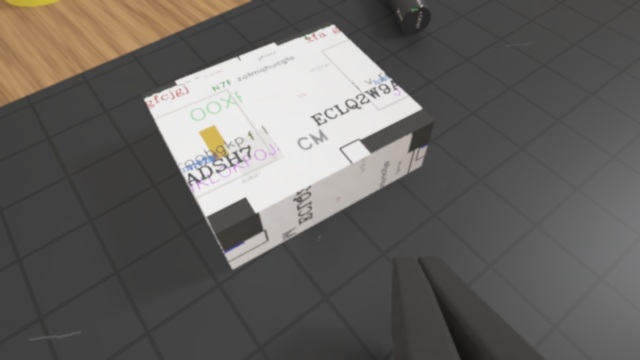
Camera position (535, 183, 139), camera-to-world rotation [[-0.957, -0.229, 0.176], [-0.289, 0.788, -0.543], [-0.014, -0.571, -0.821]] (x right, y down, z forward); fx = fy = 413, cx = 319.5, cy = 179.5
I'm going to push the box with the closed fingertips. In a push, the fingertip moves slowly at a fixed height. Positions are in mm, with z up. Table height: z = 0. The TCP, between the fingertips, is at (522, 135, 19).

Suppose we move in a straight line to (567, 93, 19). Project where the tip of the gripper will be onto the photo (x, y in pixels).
(311, 151)

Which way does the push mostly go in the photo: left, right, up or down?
up

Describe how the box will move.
It slides along with almost no turn.

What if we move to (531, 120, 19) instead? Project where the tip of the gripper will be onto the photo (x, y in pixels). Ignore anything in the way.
(395, 240)

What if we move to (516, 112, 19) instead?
(446, 231)
